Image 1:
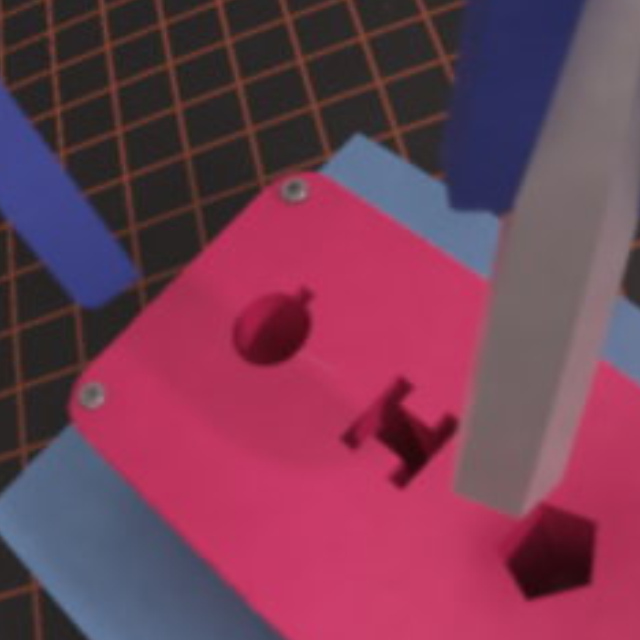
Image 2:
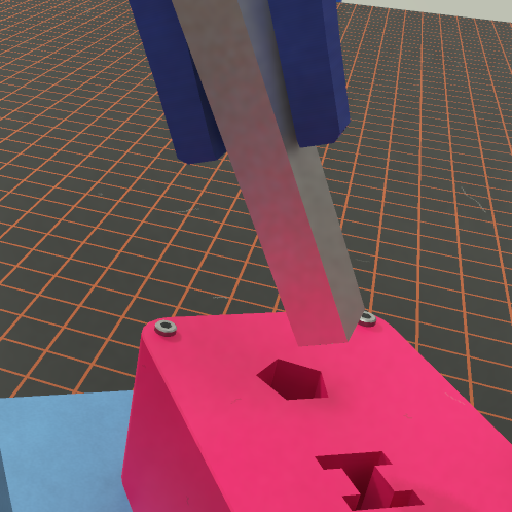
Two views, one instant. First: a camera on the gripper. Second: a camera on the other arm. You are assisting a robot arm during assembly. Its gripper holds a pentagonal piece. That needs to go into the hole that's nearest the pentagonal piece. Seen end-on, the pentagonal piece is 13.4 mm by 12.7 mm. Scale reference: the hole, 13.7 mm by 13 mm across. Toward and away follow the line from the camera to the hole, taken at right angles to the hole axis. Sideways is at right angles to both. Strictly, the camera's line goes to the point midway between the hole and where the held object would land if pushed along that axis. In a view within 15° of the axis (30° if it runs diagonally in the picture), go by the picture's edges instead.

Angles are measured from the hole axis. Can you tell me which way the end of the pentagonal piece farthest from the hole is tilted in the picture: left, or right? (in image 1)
Right
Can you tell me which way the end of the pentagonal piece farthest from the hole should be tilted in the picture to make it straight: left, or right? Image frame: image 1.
Left
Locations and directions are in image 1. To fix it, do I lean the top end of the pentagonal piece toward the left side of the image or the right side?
Left side
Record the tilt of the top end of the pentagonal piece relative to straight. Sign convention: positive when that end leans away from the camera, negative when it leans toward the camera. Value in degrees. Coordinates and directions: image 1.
15°
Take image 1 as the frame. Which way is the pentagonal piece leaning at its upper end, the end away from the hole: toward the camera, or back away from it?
Back away from it
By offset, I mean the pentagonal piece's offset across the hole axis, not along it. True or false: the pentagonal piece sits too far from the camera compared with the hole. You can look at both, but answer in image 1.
True
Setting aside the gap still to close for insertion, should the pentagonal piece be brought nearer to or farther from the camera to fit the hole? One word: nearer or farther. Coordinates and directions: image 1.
nearer
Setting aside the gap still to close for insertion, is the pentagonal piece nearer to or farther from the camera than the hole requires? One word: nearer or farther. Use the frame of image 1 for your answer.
farther
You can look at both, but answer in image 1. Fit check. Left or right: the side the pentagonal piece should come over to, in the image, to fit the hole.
Right
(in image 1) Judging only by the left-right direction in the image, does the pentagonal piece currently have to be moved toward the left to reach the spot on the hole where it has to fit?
No
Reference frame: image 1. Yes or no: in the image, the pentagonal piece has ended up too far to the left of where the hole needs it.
Yes
